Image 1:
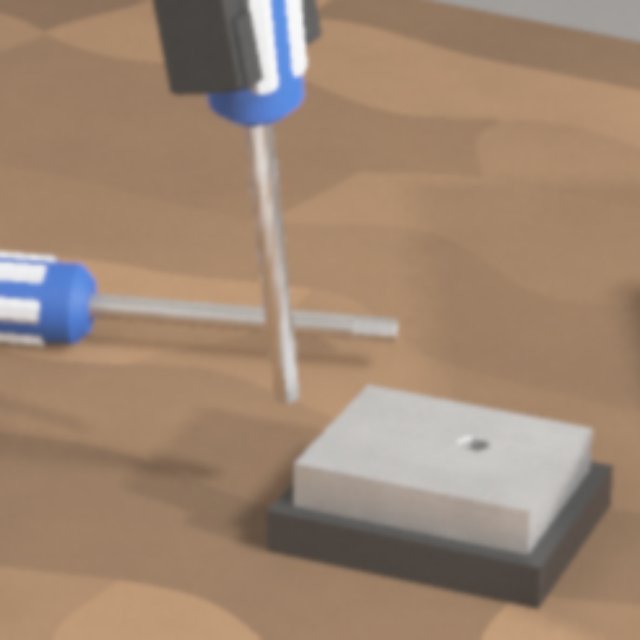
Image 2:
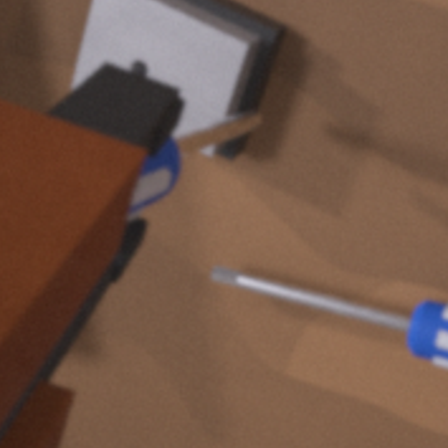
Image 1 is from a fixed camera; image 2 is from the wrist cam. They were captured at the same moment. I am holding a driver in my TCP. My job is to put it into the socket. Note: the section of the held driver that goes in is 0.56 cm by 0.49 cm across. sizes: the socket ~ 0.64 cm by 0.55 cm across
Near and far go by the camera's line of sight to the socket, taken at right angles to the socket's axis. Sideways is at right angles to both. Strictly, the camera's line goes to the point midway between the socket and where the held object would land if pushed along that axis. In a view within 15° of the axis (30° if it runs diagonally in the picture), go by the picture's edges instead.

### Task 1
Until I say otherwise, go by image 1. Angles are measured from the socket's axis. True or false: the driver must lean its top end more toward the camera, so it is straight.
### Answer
False
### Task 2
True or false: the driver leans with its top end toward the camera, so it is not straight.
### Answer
True
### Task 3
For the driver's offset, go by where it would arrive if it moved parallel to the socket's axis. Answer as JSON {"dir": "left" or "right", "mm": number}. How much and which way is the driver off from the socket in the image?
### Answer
{"dir": "left", "mm": 39.3}
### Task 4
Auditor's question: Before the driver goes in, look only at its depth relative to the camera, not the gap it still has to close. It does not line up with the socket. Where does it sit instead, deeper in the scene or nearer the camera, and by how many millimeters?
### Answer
Deeper in the scene, 10.8 mm
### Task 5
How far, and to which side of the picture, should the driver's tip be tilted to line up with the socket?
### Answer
5° to the left
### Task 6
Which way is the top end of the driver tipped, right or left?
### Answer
It's tipped left.
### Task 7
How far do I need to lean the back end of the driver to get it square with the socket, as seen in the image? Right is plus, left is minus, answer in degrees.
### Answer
5°
